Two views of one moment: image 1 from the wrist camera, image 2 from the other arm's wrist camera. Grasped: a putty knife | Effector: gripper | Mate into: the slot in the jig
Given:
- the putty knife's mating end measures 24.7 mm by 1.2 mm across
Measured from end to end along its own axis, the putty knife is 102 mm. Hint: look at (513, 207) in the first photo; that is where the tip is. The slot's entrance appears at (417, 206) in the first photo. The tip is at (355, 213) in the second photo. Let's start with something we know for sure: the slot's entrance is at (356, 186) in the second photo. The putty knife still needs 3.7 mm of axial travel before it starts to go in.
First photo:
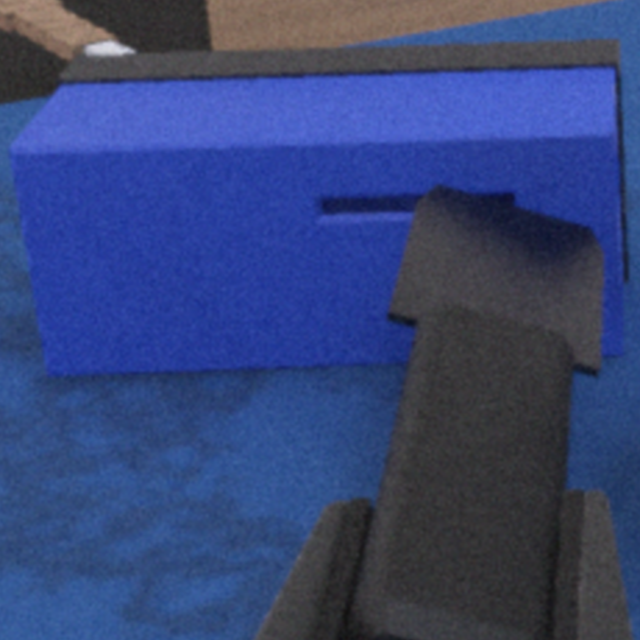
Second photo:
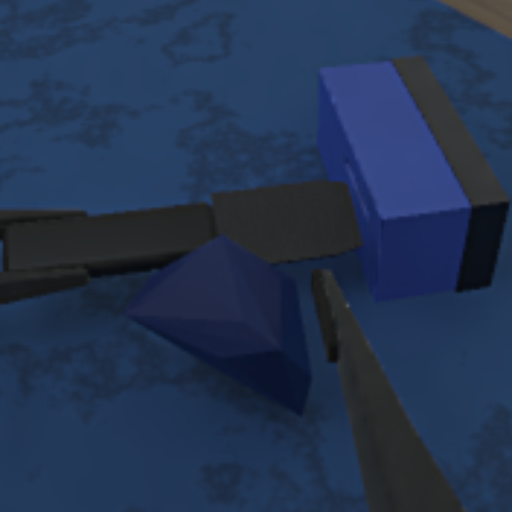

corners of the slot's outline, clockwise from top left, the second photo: (345, 157), (367, 211), (366, 216), (345, 163)
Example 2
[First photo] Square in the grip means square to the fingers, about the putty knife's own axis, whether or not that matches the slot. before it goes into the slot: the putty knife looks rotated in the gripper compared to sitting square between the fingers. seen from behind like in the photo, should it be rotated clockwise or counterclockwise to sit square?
counterclockwise
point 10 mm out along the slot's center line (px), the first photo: (410, 235)
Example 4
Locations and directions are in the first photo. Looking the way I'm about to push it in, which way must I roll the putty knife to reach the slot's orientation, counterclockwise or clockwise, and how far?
Counterclockwise, 19°.
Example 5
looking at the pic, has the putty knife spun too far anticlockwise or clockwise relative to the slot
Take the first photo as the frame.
clockwise
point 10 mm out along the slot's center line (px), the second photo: (324, 190)
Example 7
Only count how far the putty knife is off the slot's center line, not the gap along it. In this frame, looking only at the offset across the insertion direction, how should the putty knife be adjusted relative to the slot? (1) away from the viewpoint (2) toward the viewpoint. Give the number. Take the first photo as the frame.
1
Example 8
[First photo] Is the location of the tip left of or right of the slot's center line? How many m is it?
right, 0.0124 m
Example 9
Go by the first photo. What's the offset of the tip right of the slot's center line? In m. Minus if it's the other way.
+0.0124
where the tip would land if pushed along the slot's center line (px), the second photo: (367, 212)
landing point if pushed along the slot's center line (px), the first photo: (515, 197)
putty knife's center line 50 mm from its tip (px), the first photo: (488, 384)
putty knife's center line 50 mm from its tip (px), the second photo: (183, 235)
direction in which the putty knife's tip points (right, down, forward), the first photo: [-0.05, -0.38, 0.92]
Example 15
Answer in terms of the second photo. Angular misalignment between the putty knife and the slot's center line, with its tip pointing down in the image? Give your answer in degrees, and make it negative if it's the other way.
0
